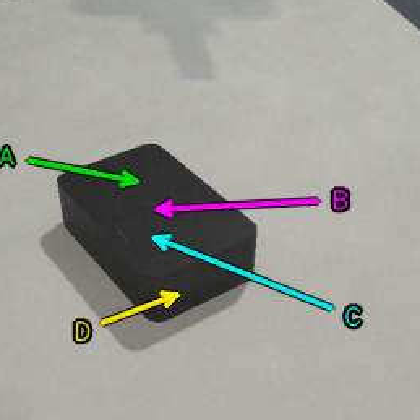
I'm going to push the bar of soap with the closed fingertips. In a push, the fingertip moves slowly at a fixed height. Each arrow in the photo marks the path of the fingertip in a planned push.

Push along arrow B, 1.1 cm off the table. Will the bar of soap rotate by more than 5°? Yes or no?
Yes
